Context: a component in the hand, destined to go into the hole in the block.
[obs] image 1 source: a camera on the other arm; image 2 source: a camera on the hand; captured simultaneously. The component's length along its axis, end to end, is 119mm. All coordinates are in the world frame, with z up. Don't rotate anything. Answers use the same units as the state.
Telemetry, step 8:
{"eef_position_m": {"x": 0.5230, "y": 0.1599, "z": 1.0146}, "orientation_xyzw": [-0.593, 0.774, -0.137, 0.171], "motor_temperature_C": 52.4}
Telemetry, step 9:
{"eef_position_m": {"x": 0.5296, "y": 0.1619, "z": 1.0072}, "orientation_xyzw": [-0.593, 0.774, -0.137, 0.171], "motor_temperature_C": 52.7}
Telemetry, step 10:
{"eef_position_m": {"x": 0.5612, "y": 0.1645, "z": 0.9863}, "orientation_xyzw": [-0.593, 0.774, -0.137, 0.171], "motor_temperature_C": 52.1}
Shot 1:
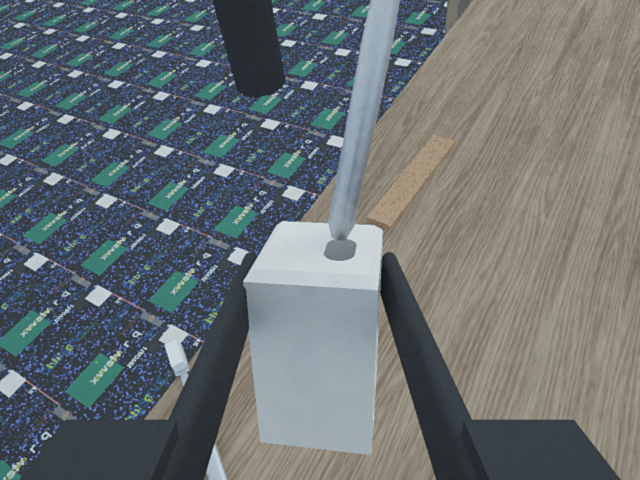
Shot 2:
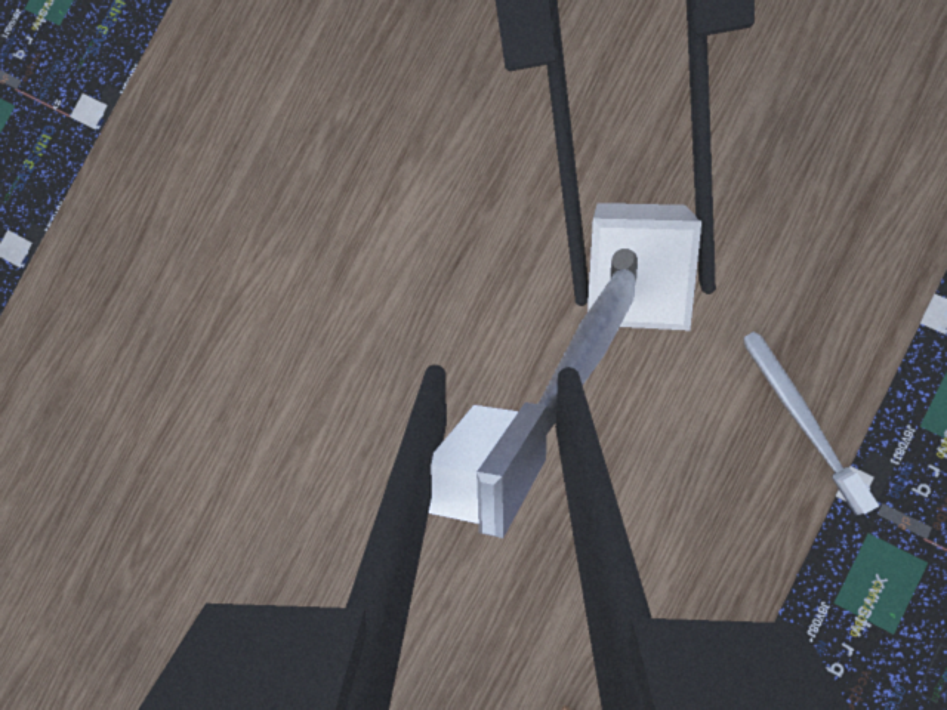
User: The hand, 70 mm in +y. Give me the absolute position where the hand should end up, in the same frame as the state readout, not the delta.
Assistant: {"x": 0.5612, "y": 0.2345, "z": 0.9863}
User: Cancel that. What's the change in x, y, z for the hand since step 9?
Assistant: {"x": 0.0316, "y": 0.0026, "z": -0.0209}
